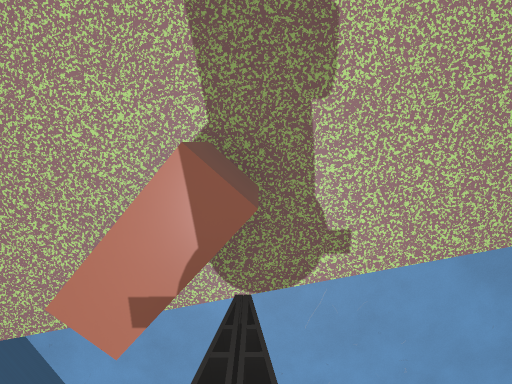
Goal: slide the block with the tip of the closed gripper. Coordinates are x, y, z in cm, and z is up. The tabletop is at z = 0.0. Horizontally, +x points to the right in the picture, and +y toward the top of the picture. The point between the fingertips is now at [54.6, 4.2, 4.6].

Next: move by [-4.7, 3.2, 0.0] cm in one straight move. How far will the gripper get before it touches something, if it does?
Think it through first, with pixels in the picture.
Path of the gripper's tip: [243, 308] to [144, 247]
Height above the table: 4.6 cm to 4.6 cm
After 2.2 cm, a finger hits the block at [190, 278].
Answer: About 2.2 cm

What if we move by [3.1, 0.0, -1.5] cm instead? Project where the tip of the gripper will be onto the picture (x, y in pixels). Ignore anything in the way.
[302, 291]

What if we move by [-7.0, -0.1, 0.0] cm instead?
[103, 308]

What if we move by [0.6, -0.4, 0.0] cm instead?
[256, 315]
